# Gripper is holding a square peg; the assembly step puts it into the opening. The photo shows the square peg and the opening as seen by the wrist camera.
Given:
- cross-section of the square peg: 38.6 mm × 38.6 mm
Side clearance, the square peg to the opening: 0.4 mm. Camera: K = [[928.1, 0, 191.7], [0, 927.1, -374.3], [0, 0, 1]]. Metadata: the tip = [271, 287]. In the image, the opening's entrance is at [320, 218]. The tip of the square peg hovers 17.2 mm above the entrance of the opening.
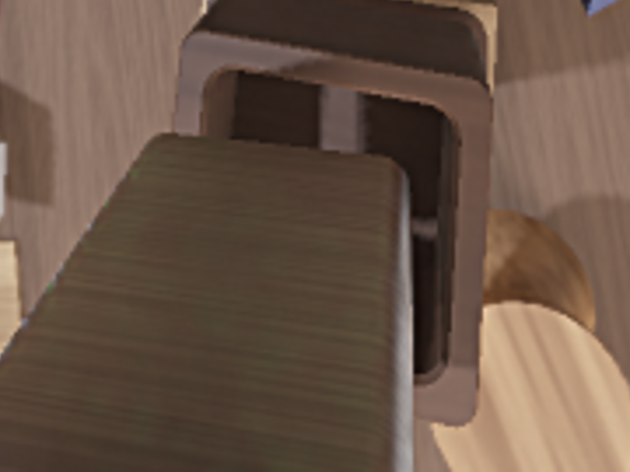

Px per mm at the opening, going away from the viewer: 6.6
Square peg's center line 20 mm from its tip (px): [248, 377]
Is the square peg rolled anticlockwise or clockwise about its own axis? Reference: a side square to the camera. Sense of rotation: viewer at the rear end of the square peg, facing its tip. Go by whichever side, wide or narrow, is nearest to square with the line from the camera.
Anticlockwise
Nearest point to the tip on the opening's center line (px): [309, 276]
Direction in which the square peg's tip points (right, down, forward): [0.22, 0.15, 0.96]
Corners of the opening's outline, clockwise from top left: [210, 66], [456, 110], [440, 385], [187, 323]
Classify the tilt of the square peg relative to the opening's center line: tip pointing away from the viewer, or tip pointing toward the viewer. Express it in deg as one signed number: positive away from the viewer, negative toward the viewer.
+0.2
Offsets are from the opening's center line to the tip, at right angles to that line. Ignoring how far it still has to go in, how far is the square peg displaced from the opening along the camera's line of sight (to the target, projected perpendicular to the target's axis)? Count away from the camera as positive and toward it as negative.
+3 mm
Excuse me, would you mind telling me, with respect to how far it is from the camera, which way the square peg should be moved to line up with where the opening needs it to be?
Nearer the camera
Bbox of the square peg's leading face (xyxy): [142, 134, 407, 457]
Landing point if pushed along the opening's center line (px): [286, 229]
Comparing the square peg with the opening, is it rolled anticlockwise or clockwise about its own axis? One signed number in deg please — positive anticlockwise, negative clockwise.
+4.6
